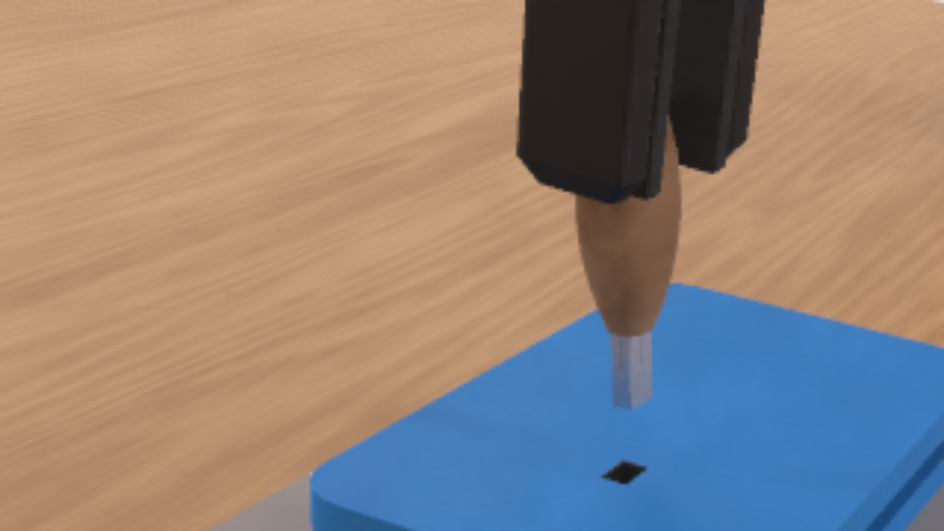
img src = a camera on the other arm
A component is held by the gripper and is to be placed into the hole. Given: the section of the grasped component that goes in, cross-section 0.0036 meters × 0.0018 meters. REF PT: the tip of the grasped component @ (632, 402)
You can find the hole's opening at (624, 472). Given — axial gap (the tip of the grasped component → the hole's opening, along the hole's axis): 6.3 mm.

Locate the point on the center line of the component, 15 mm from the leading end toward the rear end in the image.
(629, 232)
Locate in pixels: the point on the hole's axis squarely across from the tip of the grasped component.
(630, 407)
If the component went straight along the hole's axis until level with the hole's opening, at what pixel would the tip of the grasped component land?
(627, 466)
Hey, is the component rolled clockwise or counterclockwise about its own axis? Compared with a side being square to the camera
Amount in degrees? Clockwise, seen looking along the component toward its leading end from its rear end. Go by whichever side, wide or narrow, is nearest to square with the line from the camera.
Hard to tell from this view: probably between 42 degrees clockwise and 8 degrees clockwise. I'd look again from closer, or from another side.
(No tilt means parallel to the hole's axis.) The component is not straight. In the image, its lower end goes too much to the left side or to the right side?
right
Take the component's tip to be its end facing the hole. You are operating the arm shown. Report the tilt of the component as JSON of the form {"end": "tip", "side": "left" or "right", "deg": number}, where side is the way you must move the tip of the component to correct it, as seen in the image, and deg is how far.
{"end": "tip", "side": "left", "deg": 6}
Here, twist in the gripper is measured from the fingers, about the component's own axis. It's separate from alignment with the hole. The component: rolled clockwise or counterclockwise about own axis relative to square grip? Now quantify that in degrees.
Can't tell exactly from this view: somewhere between 7 degrees clockwise and 27 degrees counterclockwise. I'd look again from closer, or from another side.
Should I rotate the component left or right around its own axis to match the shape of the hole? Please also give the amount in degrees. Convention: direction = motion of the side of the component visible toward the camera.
Unclear from this view: probably between 7 degrees left and 27 degrees right. I'd look again from closer, or from another side.
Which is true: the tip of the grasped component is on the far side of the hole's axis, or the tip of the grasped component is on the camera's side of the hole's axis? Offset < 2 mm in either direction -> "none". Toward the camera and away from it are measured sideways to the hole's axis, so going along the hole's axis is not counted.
none
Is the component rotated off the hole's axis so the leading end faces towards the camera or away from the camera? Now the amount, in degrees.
towards, 2 degrees
